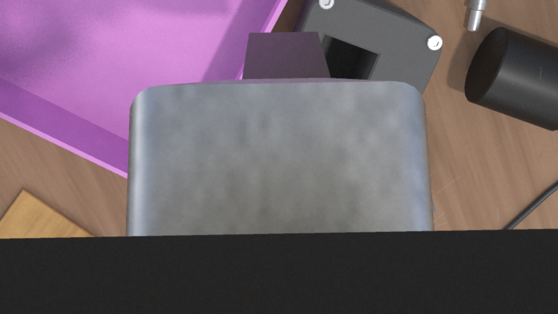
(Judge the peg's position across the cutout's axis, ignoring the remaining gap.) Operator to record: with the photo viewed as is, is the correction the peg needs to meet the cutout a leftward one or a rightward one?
Rightward

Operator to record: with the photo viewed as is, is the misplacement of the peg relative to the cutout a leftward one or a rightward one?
Leftward

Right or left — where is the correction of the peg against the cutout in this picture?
Right

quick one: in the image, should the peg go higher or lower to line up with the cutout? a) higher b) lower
b

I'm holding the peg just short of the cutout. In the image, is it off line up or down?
up

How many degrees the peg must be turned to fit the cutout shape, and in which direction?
21° clockwise

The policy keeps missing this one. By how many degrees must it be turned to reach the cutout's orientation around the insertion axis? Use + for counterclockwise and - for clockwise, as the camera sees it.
-21°

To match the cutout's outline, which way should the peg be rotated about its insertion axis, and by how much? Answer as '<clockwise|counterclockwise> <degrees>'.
clockwise 21

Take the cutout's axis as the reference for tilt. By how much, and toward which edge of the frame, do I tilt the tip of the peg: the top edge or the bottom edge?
4° toward the bottom edge

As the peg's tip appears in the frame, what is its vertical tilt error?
Tip tilted up

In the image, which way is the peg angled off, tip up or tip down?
Tip up
